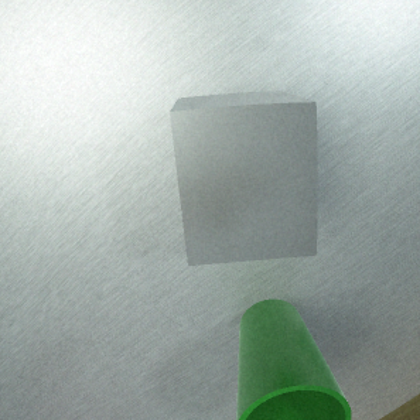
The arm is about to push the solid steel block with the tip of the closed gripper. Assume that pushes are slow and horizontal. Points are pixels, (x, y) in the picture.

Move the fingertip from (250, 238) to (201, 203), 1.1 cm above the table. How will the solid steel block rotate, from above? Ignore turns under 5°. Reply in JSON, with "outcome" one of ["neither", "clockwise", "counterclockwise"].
{"outcome": "clockwise"}
